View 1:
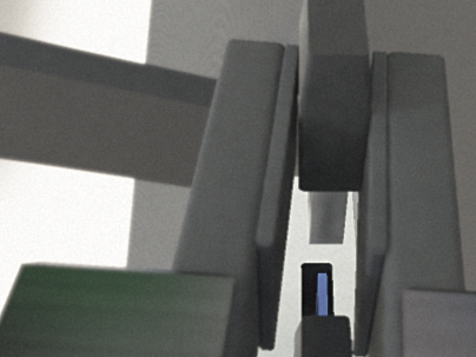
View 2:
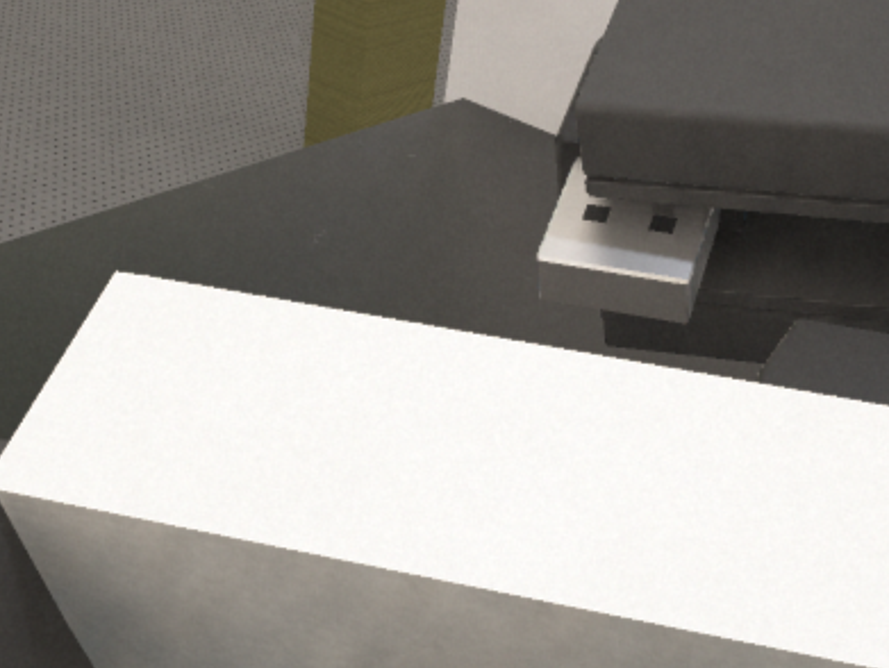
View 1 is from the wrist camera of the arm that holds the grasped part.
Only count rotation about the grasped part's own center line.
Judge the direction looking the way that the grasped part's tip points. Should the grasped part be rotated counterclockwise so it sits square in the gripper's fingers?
no
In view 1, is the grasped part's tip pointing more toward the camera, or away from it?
away
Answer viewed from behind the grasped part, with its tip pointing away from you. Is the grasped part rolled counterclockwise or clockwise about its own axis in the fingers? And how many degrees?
counterclockwise, 4.7°
